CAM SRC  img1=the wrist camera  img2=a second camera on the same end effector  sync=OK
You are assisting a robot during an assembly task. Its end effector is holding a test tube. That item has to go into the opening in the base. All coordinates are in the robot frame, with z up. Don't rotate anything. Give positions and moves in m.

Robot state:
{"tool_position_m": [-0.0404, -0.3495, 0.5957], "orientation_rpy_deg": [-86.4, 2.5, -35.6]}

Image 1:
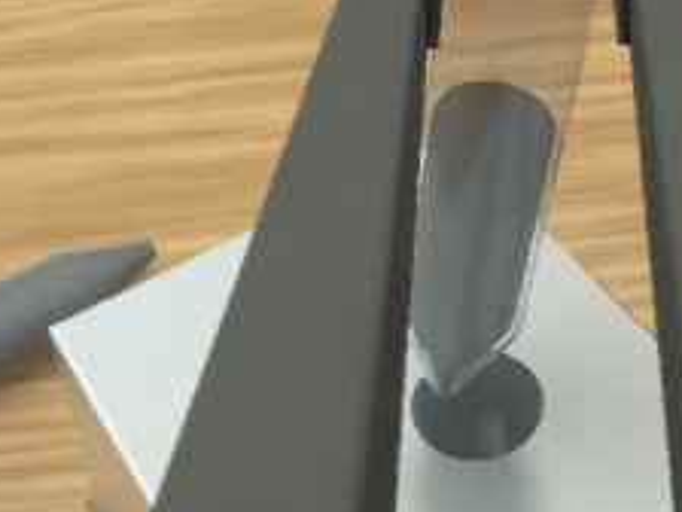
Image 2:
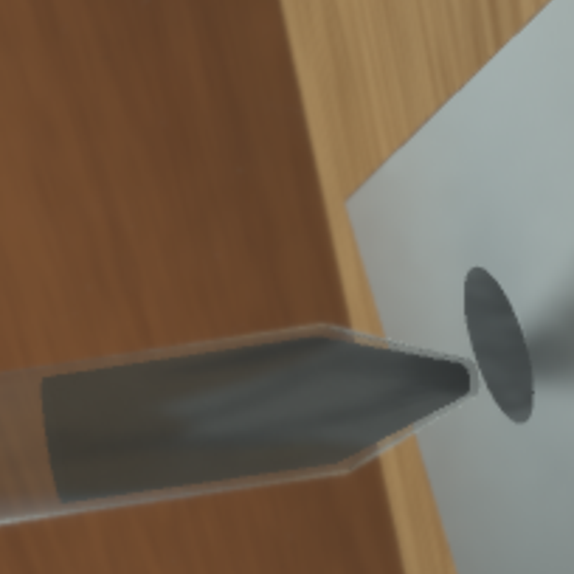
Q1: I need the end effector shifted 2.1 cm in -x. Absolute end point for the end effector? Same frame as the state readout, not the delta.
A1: [-0.0614, -0.3495, 0.5957]
